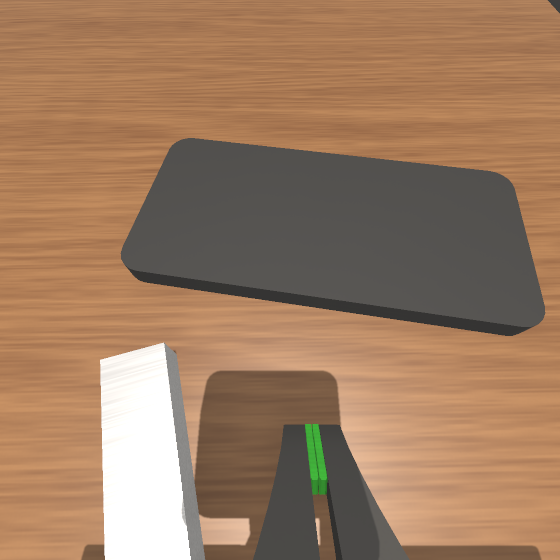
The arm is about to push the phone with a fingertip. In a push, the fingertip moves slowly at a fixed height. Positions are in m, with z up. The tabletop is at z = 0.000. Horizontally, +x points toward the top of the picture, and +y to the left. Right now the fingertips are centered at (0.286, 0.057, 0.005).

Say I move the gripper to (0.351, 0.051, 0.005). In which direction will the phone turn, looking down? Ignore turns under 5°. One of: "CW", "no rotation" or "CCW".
no rotation

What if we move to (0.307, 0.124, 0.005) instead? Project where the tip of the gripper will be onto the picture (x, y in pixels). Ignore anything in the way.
(119, 362)

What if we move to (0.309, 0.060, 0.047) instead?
(311, 311)
